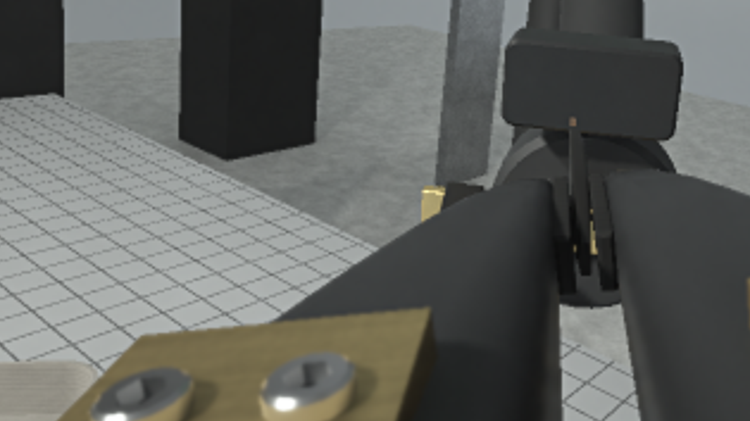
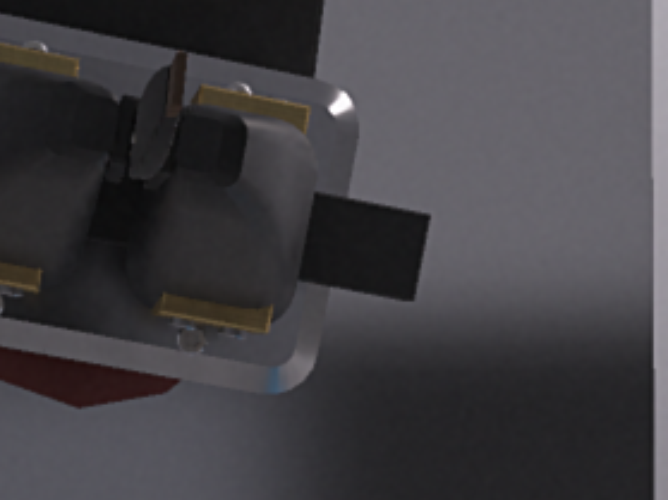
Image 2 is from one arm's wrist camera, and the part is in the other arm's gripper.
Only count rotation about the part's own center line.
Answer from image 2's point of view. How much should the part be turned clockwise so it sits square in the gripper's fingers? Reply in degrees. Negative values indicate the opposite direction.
4.7

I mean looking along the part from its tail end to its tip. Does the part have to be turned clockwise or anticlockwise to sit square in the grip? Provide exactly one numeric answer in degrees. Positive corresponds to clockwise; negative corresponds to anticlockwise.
-4.7

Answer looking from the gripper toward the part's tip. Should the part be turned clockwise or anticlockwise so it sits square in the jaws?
Anticlockwise
